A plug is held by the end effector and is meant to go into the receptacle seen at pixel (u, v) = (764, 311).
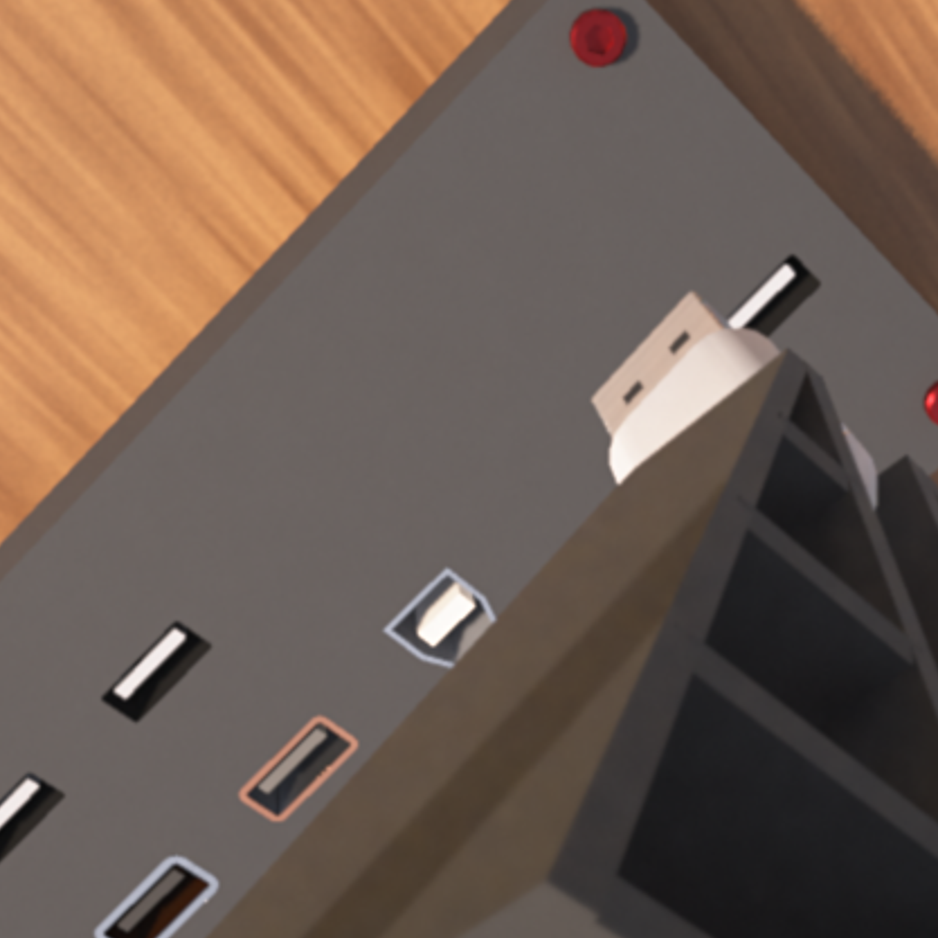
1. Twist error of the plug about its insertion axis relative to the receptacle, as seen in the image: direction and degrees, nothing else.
counterclockwise 2.0°
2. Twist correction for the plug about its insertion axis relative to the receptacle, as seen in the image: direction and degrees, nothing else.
clockwise 2.0°
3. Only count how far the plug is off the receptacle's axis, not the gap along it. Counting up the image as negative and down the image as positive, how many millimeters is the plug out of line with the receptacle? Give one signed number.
-8 mm
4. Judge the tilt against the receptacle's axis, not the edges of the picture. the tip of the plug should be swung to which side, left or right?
right
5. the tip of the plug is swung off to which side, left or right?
left
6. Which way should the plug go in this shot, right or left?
It should go right.
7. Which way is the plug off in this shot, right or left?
It's off to the left.
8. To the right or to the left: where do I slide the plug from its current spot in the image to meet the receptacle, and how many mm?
To the right, 18 mm
